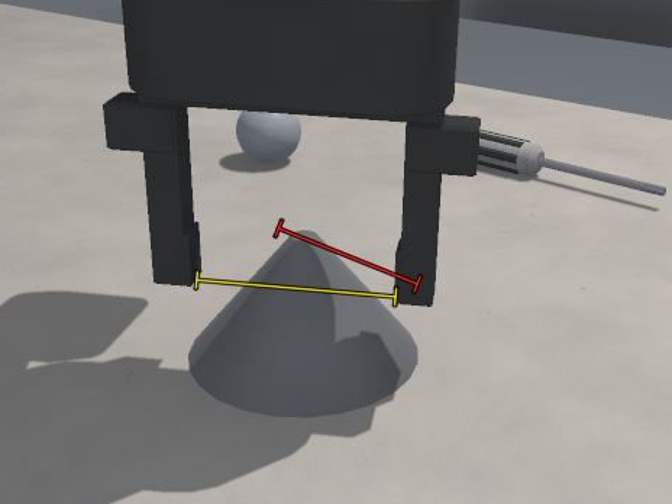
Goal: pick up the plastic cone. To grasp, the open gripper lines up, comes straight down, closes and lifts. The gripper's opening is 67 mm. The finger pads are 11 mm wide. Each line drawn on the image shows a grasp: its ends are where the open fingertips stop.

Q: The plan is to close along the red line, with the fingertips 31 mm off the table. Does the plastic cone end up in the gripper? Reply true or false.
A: false
